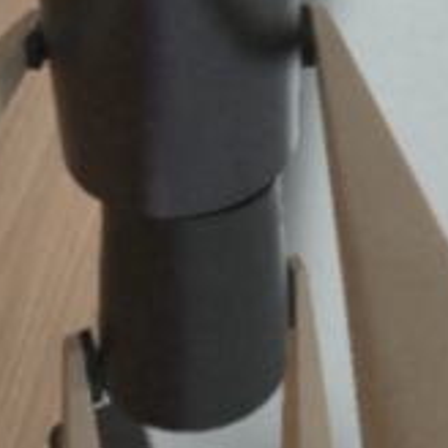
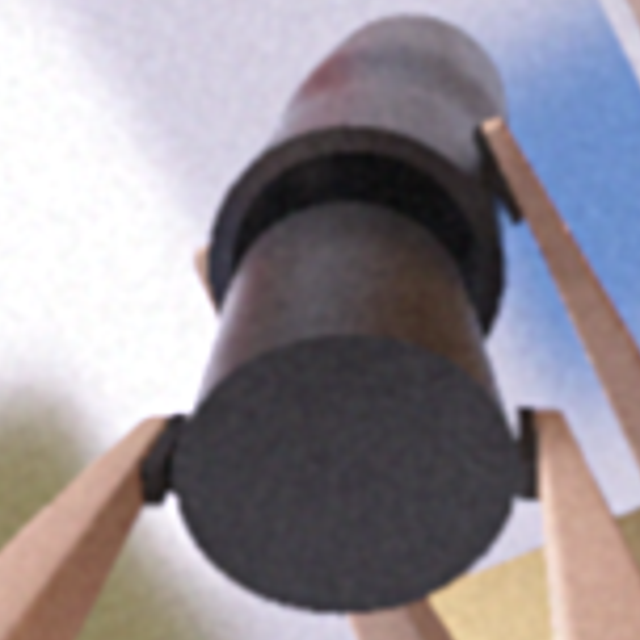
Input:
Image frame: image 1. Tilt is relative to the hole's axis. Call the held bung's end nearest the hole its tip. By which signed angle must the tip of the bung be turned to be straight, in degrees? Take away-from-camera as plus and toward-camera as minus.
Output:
-10°
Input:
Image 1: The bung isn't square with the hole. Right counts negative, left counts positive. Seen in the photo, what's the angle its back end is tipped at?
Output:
3°
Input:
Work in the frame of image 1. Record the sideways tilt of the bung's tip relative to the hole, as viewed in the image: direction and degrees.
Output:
Right, 3°
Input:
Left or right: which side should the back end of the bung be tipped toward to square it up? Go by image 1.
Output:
Right
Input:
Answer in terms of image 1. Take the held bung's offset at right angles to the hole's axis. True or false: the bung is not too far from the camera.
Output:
True
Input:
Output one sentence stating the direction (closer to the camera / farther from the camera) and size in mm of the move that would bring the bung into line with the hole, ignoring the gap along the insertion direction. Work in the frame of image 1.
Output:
Move it 3.0 mm farther from the camera.
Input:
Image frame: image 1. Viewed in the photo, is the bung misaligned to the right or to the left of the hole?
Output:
Right
